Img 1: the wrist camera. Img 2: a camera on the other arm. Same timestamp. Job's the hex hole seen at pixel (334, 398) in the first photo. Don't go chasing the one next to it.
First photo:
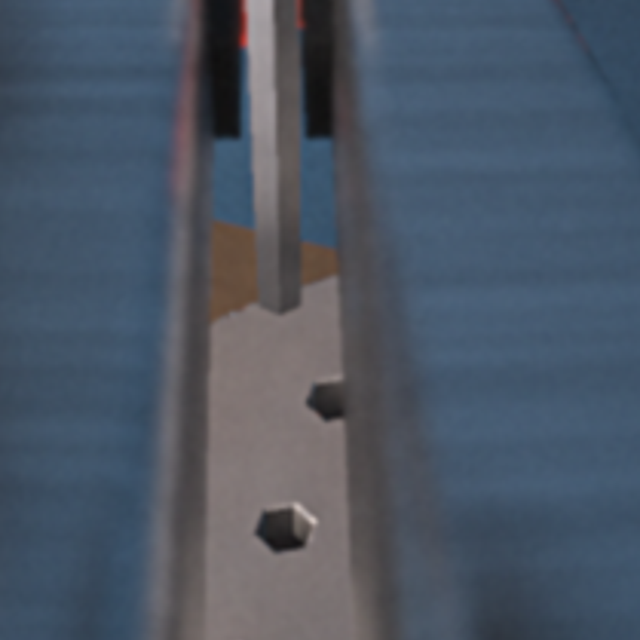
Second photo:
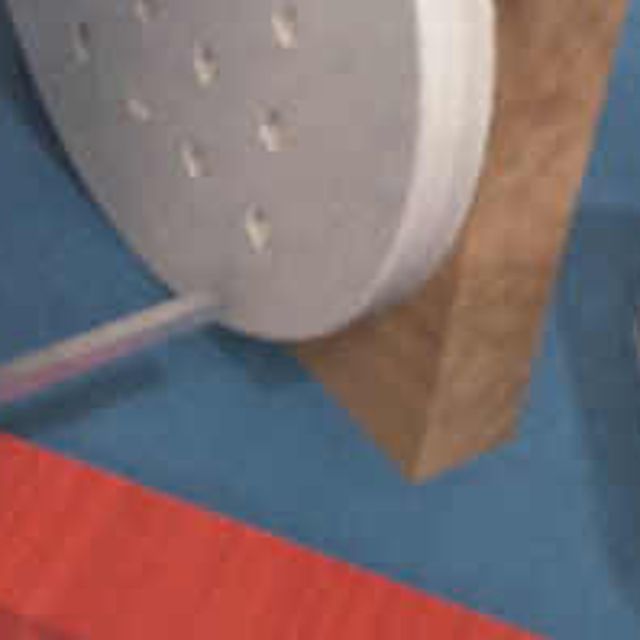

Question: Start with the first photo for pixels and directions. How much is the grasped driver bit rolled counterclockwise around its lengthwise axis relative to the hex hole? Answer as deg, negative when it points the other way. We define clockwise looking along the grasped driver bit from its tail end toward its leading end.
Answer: 19

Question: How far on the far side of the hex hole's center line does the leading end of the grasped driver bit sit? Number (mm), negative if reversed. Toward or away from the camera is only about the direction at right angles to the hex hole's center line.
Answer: 3

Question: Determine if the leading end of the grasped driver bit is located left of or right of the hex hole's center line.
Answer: Left

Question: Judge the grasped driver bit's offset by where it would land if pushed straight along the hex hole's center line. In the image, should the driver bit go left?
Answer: No
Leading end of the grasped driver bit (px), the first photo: (279, 298)
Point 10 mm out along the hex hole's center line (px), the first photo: (338, 315)
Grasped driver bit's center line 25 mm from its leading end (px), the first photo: (273, 36)
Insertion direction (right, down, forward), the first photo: [0.00, 0.78, 0.63]
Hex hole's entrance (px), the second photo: (259, 227)
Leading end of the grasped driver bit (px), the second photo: (219, 300)
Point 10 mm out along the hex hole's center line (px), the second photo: (170, 260)
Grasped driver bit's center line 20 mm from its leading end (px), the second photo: (27, 373)
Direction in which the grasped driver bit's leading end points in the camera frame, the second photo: [0.81, -0.26, 0.52]
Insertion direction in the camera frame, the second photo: [0.82, -0.26, 0.51]
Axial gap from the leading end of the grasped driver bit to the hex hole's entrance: 7 mm
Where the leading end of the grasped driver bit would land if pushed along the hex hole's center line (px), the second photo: (286, 275)
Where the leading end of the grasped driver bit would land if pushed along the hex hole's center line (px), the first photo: (280, 361)
